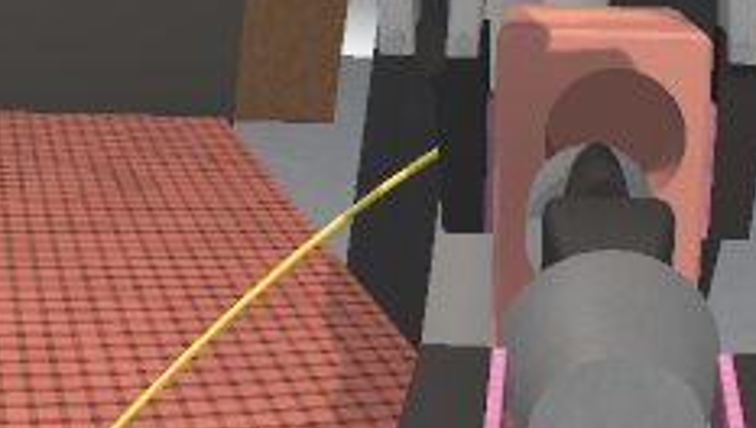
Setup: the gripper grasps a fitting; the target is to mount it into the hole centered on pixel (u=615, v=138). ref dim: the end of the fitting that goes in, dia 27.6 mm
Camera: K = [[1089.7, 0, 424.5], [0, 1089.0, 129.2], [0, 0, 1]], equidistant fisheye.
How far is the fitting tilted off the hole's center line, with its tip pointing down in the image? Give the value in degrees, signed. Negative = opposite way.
1
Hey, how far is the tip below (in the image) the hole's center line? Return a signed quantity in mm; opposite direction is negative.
14.5
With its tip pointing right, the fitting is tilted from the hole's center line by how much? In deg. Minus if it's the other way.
0
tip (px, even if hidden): (590, 203)
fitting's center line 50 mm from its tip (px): (598, 276)
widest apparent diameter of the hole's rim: 142 px
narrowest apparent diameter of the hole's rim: 138 px
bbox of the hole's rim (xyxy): [545, 68, 686, 207]
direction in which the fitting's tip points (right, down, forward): [0.11, -0.19, 0.97]
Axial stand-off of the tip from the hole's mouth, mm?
Hard to tell when looking along the axis: probably 0 to 15 mm. A side view would help.
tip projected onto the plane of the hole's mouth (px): (589, 201)
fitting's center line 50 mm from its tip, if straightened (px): (598, 279)
